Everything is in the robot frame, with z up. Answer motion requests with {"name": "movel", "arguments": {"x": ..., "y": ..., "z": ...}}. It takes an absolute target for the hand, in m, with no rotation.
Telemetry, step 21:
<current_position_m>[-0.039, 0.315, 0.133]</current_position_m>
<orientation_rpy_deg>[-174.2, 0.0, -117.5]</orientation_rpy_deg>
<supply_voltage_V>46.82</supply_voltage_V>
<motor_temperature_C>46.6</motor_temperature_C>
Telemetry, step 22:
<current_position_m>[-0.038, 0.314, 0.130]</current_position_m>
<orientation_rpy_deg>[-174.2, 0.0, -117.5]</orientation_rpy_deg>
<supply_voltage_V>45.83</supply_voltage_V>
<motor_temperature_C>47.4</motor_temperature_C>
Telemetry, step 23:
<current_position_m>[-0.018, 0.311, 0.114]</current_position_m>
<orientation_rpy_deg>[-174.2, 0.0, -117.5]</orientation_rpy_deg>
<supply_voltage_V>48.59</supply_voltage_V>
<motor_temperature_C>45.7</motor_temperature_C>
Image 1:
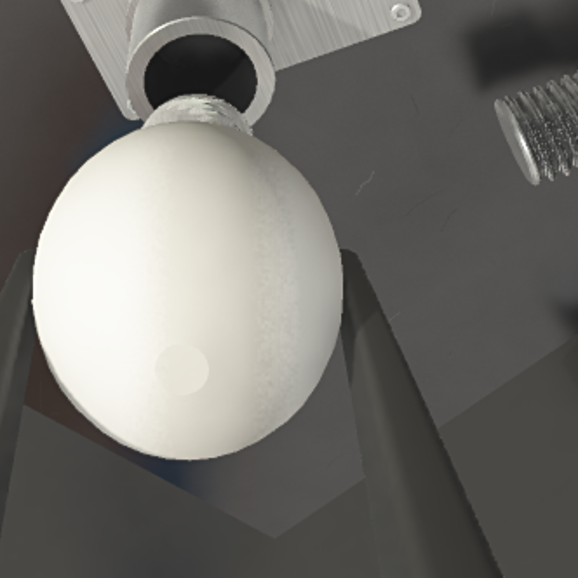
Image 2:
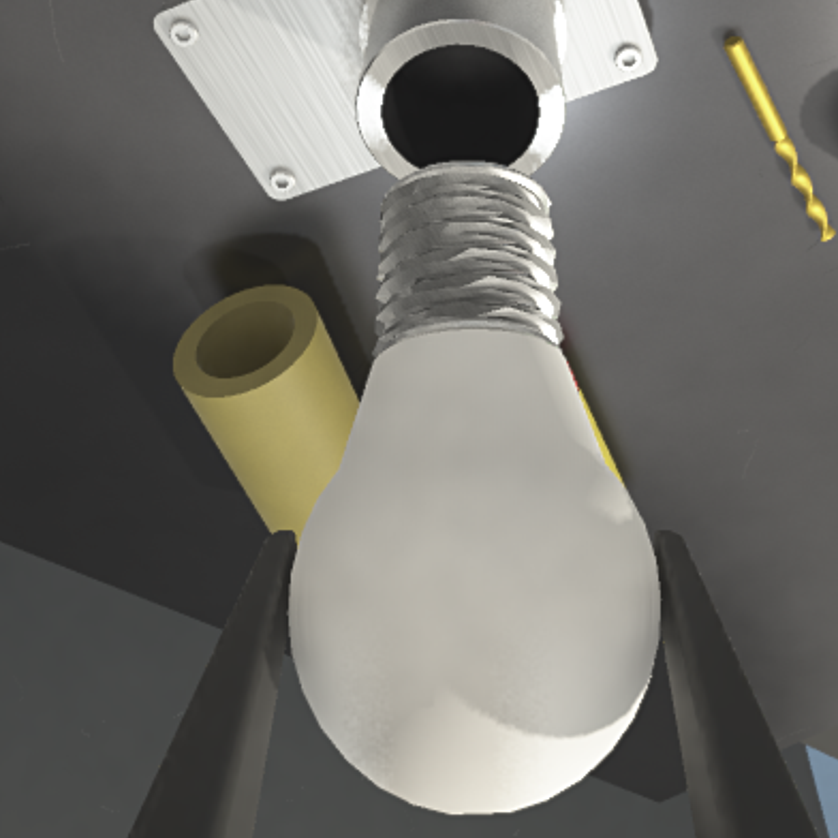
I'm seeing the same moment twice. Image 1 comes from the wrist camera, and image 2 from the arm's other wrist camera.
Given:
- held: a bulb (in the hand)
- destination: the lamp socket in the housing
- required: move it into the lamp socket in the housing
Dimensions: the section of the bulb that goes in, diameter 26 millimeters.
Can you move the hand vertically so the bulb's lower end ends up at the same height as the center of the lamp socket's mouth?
{"name": "movel", "arguments": {"x": -0.018, "y": 0.311, "z": 0.089}}

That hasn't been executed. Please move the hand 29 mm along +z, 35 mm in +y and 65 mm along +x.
{"name": "movel", "arguments": {"x": 0.047, "y": 0.346, "z": 0.143}}
